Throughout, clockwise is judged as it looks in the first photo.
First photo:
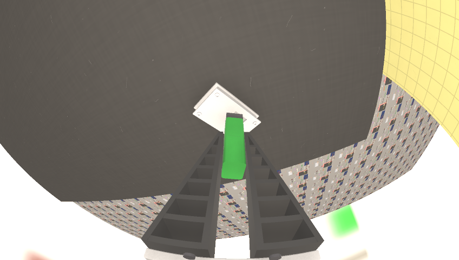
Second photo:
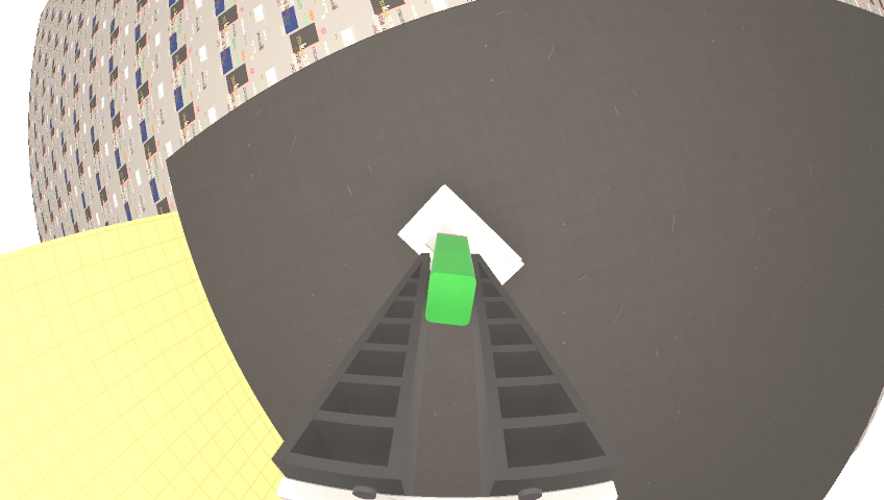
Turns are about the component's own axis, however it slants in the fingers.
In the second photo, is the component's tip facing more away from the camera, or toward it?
away

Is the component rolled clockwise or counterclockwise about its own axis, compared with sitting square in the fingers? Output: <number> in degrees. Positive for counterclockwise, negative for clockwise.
-7
